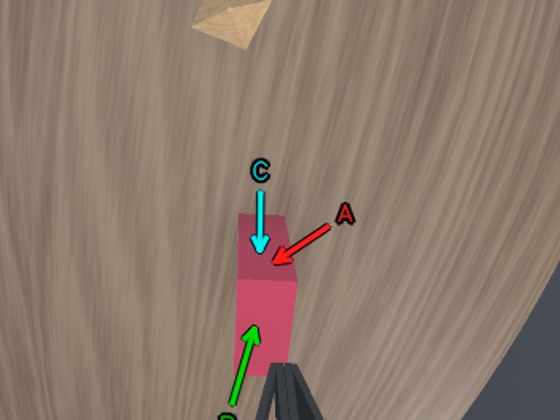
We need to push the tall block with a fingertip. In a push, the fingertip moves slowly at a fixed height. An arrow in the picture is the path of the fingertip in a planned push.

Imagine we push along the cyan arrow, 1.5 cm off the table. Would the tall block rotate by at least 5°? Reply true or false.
false
